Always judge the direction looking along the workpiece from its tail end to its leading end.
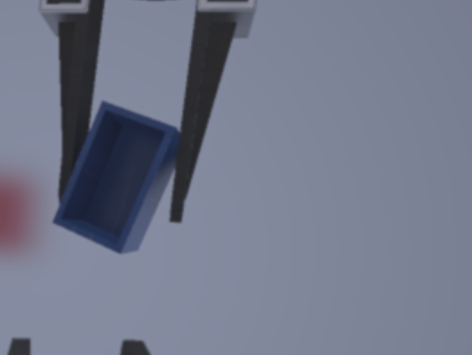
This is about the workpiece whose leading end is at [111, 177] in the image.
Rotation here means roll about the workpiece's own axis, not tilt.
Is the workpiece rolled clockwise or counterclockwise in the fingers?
counterclockwise
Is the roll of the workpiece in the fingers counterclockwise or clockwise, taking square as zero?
counterclockwise
